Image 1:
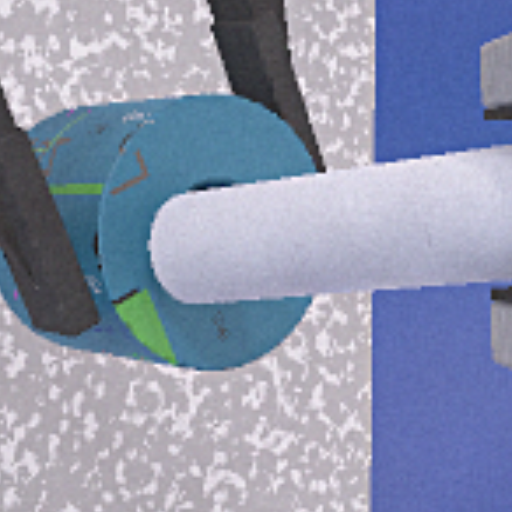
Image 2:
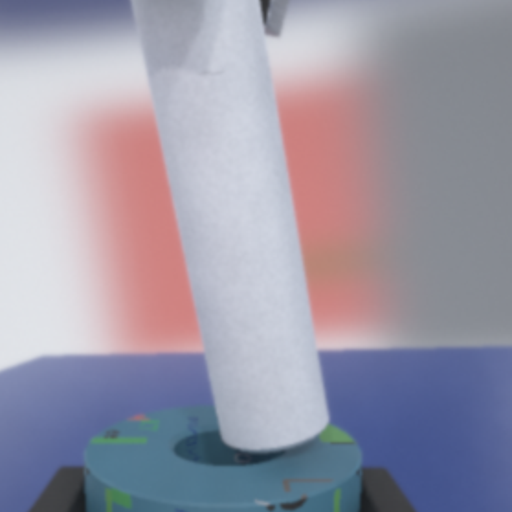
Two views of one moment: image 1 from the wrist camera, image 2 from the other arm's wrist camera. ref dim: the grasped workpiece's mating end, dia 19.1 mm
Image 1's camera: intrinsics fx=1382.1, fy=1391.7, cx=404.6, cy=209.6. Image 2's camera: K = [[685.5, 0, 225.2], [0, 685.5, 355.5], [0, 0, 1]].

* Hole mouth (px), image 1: [219, 238]
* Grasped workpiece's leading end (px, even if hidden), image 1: [188, 248]
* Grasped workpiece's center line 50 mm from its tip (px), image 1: [414, 223]
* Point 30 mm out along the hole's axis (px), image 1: [324, 243]
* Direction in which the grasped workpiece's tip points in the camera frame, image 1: [-0.78, 0.09, 0.62]
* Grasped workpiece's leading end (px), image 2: [275, 432]
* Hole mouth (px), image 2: [228, 443]
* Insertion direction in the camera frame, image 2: [0.00, 0.97, 0.23]
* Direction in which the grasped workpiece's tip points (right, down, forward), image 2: [0.19, 0.95, 0.24]
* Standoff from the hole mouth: 3.0 mm
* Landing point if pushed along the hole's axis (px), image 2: [275, 448]
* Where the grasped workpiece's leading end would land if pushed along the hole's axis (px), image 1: [178, 248]
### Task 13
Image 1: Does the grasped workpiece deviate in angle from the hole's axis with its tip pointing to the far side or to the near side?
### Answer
Near side
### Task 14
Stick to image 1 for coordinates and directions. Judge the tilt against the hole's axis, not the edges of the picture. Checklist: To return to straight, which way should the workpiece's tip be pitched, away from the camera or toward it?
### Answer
The tip should be pitched 9° away from the camera.
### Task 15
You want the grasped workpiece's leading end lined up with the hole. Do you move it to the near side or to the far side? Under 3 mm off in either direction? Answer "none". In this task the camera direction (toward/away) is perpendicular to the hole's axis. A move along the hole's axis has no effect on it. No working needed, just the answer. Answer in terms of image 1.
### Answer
Far side
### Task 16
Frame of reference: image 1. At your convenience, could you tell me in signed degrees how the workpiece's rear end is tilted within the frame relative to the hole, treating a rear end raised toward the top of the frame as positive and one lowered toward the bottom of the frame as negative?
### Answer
+6°
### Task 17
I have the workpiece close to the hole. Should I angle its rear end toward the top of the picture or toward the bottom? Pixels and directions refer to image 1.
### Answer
Bottom
